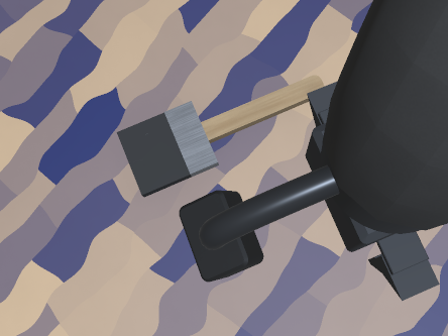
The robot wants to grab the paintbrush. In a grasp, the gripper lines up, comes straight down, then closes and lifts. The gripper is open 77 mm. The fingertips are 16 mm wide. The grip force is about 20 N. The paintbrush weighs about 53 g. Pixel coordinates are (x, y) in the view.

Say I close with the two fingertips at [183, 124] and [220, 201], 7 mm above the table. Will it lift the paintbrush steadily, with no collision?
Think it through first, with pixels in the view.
Way in: a finger hits the paintbrush at [190, 118].
Answer: No
